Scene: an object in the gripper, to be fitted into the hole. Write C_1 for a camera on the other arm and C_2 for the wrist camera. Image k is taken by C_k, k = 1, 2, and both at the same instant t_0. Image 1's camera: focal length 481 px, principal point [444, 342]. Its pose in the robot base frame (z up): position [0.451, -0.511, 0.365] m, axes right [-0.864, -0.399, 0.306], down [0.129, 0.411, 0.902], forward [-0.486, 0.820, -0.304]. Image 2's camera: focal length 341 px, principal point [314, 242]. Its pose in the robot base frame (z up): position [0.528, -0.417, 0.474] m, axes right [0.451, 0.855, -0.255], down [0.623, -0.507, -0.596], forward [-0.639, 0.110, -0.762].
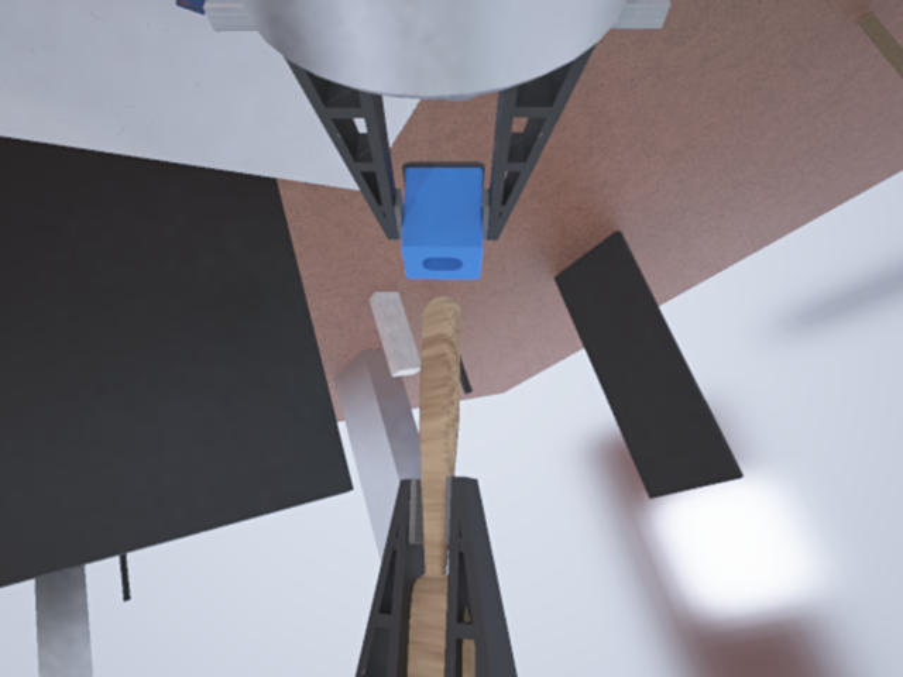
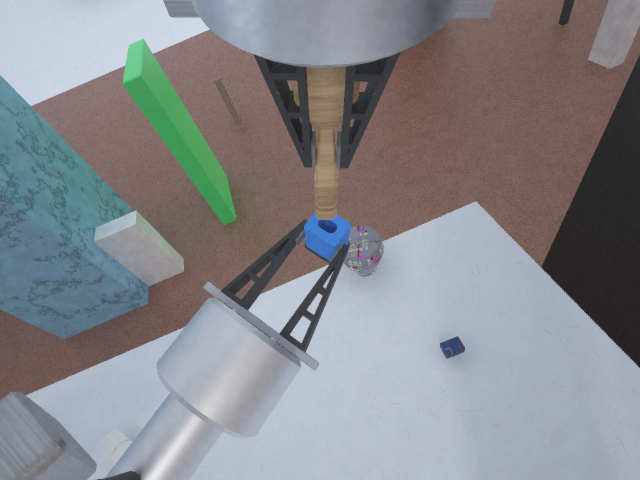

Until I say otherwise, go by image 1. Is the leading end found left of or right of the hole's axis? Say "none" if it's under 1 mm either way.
none
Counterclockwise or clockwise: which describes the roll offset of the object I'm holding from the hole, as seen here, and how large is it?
Counterclockwise, 37°.
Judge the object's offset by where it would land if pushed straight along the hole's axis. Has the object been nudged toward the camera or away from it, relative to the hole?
Toward it
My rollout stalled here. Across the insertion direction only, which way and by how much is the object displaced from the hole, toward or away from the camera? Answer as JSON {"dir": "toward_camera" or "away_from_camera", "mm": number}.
{"dir": "toward_camera", "mm": 2}
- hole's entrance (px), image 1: [442, 264]
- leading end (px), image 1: [441, 300]
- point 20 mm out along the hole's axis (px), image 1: [441, 311]
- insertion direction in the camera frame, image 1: [0.02, -0.93, 0.38]
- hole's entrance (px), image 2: [327, 225]
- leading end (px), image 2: [326, 216]
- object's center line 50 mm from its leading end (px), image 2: [326, 175]
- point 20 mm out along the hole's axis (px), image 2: [327, 212]
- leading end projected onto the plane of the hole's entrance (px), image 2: [326, 227]
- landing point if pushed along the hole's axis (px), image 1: [442, 261]
